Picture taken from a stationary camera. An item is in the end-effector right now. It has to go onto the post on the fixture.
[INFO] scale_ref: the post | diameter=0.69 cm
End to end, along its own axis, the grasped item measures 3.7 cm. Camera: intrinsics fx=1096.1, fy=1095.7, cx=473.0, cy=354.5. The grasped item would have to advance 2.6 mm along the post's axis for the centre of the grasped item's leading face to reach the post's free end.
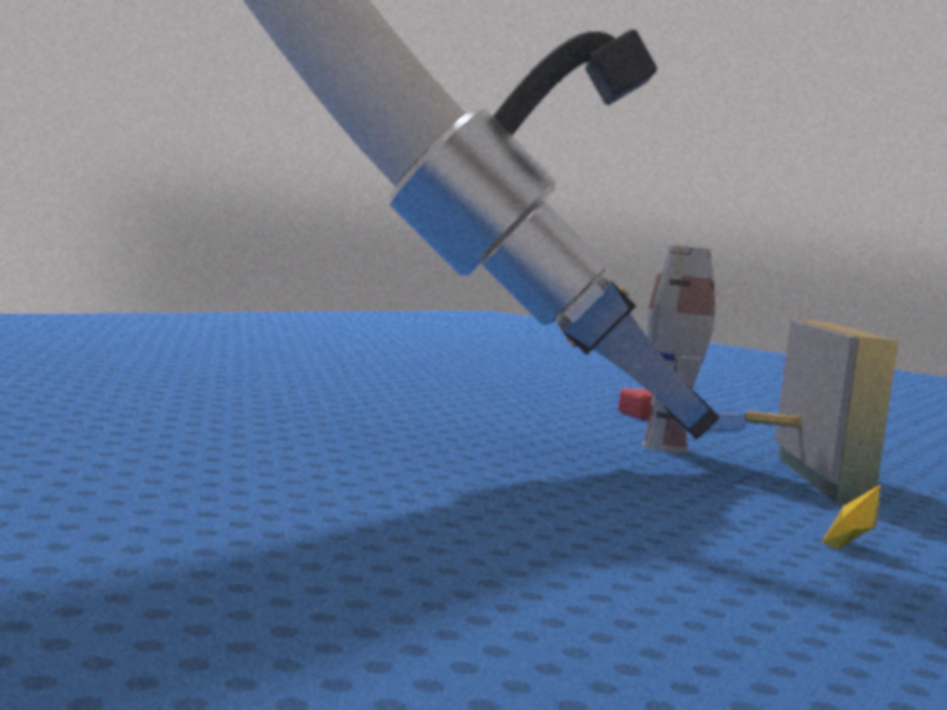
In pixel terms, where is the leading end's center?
[739, 423]
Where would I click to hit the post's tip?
[745, 416]
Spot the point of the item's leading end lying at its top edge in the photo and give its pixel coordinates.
[739, 413]
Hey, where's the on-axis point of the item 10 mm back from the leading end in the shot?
[725, 423]
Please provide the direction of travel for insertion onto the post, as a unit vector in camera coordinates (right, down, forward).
[0.99, 0.10, -0.01]
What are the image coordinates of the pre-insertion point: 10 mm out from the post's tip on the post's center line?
[725, 414]
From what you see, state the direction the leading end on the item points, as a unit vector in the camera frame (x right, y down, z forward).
[0.84, 0.04, 0.54]
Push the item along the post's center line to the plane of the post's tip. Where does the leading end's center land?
[744, 423]
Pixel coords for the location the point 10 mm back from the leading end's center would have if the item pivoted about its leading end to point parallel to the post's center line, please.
[719, 421]
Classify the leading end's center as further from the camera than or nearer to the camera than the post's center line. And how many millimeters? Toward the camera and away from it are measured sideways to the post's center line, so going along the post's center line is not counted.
Hard to tell from this view: somewhere between 11.0 mm nearer and 2.0 mm further. I'd look again from closer, or from another side.
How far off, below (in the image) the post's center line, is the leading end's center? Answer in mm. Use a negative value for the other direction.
3.6
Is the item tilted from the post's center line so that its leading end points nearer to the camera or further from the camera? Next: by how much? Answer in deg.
Further, 33.1 degrees
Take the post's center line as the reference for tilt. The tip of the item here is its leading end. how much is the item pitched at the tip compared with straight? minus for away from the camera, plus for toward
-33.1°
